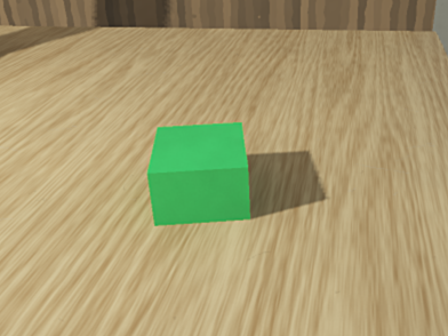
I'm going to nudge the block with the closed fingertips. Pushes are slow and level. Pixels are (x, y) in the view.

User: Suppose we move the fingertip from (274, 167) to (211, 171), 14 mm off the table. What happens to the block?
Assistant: It slides along with almost no turn.
